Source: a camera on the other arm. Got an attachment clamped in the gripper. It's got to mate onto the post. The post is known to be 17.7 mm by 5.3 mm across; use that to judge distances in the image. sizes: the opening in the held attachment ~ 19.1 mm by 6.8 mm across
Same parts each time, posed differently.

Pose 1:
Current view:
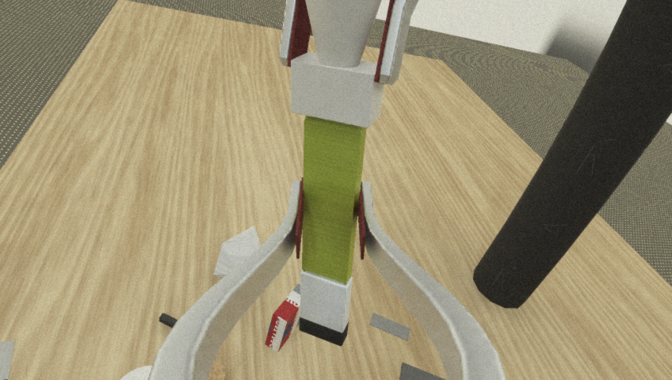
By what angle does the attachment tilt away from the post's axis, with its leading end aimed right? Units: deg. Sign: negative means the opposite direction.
0

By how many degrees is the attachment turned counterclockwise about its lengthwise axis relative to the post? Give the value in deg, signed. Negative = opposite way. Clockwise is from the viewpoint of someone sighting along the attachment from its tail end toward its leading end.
0

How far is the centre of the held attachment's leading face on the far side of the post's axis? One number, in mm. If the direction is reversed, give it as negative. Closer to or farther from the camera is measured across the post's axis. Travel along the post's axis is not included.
0.0

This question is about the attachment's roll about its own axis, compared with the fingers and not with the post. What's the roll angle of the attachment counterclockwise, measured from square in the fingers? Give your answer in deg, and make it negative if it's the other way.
0

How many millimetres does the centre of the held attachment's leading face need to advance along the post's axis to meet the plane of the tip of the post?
1.8 mm

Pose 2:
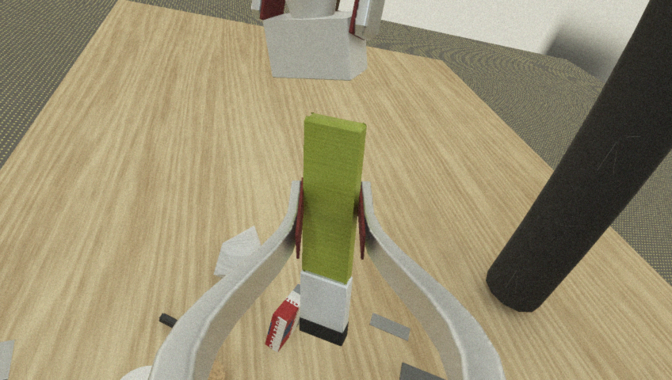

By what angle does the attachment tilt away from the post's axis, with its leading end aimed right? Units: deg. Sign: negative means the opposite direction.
8

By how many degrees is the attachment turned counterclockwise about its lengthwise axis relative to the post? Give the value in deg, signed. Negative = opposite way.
-3

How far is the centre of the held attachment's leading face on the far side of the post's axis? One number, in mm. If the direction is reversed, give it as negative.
-1.5

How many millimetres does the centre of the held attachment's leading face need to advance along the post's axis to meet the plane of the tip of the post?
13.7 mm

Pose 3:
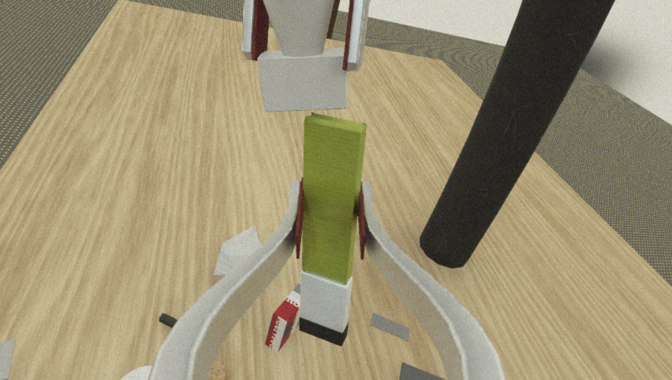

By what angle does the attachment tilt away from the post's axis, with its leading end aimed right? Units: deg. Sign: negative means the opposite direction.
5

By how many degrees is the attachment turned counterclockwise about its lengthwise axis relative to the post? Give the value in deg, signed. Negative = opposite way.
24

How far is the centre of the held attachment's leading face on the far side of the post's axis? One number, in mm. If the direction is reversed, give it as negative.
3.8

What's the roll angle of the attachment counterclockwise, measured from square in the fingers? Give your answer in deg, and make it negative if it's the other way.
12

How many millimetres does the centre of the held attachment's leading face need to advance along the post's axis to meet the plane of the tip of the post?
2.8 mm

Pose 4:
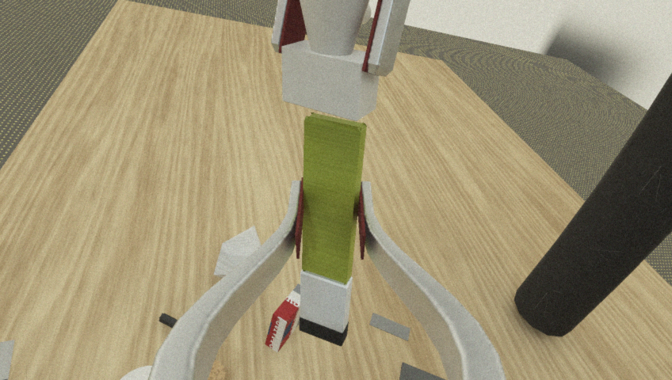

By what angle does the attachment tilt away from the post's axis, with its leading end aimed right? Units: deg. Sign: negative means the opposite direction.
0

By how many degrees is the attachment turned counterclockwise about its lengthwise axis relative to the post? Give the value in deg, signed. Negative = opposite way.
-9

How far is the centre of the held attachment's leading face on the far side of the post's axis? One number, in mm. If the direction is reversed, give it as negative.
-4.3

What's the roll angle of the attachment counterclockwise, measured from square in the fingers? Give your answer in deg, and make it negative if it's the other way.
0

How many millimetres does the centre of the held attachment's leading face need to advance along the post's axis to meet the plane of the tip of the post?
5.9 mm

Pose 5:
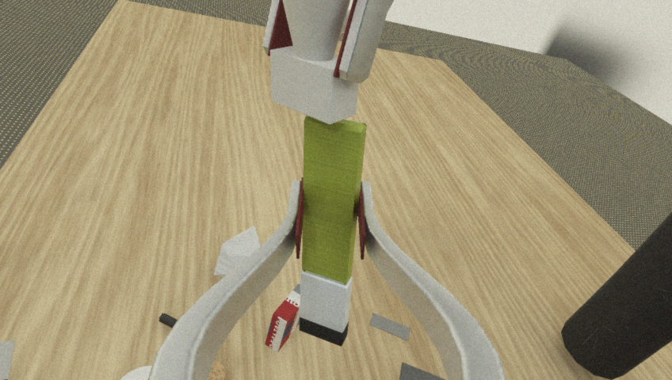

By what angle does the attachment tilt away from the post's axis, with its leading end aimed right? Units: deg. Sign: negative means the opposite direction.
0

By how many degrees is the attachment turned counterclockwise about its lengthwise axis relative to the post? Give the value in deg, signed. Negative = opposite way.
-19

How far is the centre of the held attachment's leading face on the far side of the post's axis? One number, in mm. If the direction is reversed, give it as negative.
0.6

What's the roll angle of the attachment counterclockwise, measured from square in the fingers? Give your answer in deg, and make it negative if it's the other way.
0

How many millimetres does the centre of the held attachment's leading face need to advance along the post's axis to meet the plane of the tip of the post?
3.1 mm

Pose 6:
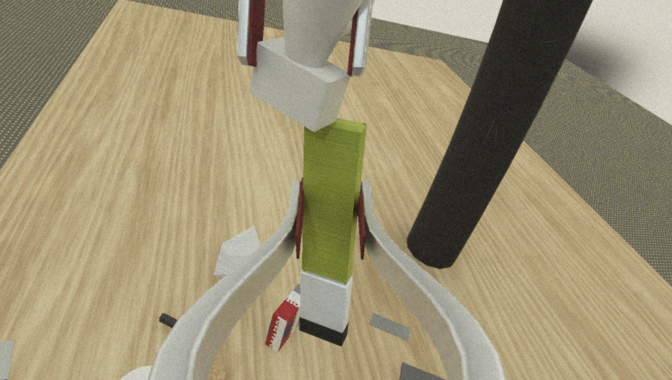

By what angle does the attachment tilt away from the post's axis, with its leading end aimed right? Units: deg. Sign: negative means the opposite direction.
-13

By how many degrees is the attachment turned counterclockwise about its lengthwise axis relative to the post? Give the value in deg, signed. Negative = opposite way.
-10

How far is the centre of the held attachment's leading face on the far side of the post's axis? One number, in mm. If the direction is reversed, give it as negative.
-0.4

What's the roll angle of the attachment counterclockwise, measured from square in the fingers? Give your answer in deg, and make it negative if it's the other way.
-25

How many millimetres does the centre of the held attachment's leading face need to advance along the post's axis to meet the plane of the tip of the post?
3.5 mm

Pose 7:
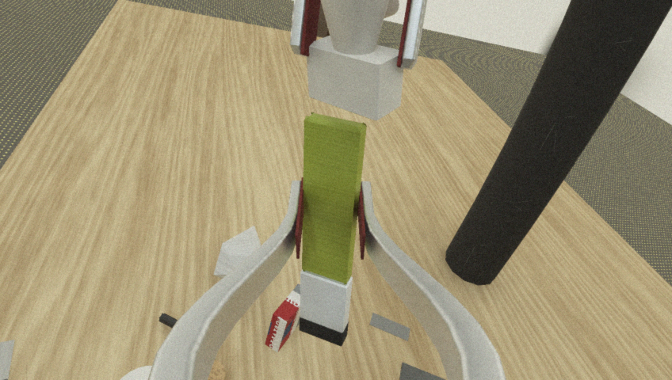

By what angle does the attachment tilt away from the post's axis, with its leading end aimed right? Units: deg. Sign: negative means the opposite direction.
4

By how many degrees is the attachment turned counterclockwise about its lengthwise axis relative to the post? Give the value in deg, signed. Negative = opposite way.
-18

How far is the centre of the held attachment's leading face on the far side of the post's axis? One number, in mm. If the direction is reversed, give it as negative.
-3.7

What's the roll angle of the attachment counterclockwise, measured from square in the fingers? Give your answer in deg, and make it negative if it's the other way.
-25

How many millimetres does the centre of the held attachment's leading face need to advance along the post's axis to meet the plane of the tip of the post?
7.2 mm

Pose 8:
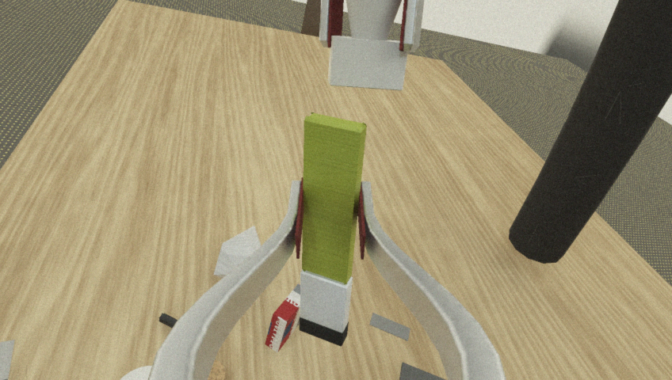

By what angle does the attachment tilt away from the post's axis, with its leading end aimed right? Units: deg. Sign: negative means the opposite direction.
-1

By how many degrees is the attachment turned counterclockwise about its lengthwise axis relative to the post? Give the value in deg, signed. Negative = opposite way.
26

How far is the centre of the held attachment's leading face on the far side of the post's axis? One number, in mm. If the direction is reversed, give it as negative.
22.6

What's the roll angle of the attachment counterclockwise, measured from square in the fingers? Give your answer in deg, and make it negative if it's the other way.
27

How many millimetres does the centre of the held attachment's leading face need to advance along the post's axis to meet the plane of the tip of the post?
3.6 mm
